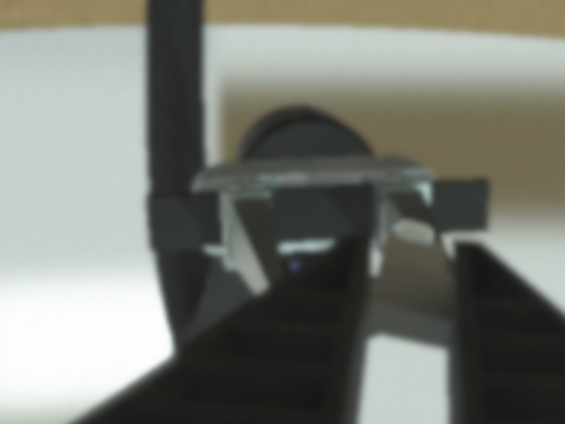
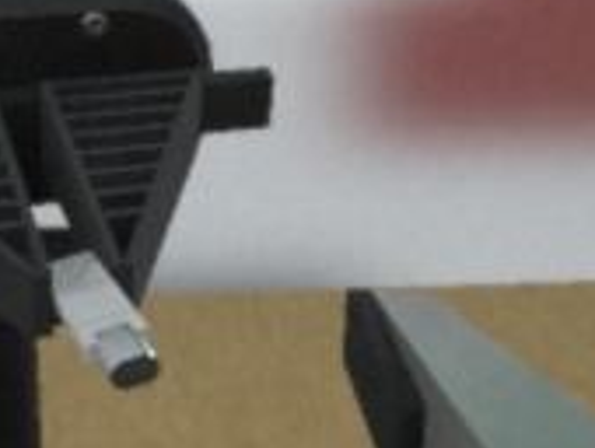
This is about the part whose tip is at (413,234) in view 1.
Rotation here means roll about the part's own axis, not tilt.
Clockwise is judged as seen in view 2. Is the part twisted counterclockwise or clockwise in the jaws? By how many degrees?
counterclockwise, 11°

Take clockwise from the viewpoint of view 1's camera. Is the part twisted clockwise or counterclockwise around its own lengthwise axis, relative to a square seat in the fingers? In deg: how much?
clockwise, 11°

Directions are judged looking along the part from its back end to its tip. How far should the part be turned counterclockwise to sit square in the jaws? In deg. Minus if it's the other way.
+11
